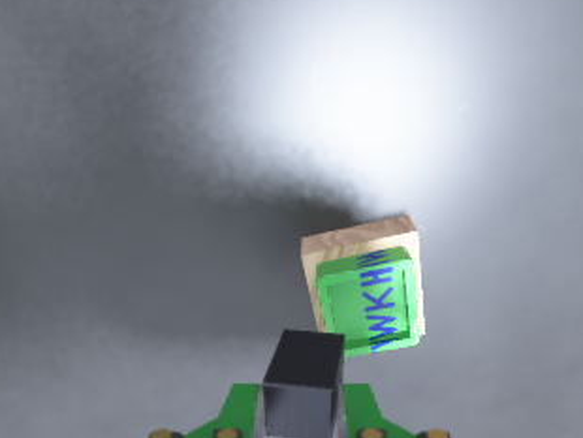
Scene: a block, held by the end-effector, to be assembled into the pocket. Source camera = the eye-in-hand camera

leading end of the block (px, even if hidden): (314, 356)
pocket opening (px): (370, 313)
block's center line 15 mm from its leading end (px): (306, 384)
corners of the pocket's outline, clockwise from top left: (326, 285), (404, 269), (410, 338), (339, 351)
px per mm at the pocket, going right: 2.9
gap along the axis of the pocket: 23.7 mm
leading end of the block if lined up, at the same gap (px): (377, 347)
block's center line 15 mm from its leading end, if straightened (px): (315, 383)
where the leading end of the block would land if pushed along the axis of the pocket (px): (313, 321)
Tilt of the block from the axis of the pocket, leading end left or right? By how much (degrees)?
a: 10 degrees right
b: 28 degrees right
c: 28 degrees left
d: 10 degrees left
a
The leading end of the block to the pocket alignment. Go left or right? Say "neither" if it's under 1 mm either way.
right
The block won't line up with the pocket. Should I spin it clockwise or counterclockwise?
Spin it 12° counterclockwise.
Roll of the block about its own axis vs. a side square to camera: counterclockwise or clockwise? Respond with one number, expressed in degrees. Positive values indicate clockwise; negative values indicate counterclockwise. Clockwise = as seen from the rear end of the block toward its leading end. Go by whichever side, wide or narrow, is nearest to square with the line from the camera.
-13
